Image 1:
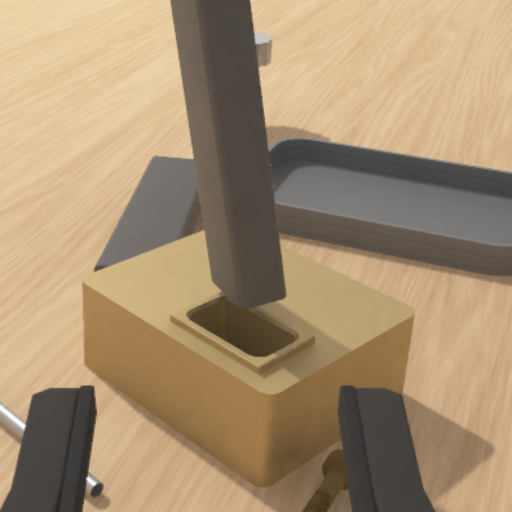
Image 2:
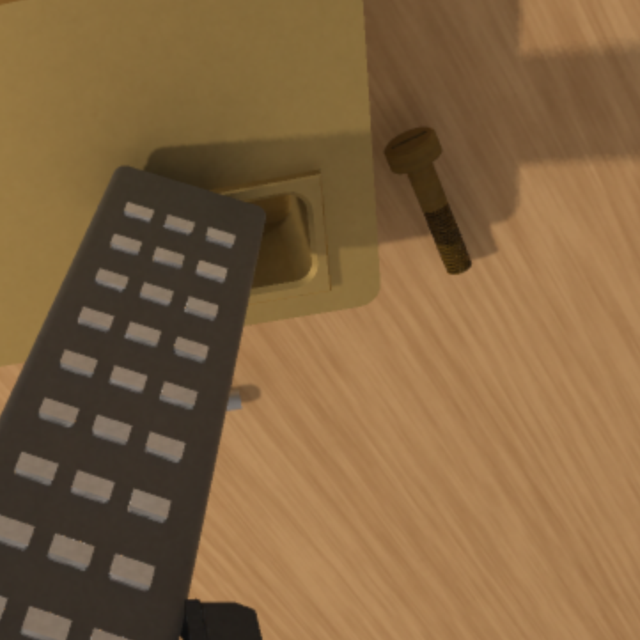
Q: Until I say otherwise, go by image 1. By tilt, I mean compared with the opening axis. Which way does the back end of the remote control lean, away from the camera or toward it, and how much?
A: Away from the camera, 7 degrees.
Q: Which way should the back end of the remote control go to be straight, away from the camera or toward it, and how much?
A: Toward the camera, 7 degrees.
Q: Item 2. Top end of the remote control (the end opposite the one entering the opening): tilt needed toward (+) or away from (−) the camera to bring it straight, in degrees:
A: 7°
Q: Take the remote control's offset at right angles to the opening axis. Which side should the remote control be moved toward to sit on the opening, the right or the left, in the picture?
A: left
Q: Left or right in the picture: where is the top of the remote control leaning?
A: Left
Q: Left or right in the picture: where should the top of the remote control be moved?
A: Right
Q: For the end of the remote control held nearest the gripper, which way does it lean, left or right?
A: left
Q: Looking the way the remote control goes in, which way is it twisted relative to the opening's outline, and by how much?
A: Clockwise, 25°
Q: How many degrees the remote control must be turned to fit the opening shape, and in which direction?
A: 25° counterclockwise
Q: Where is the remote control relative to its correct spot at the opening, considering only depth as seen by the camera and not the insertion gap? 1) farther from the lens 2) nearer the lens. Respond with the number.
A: 1
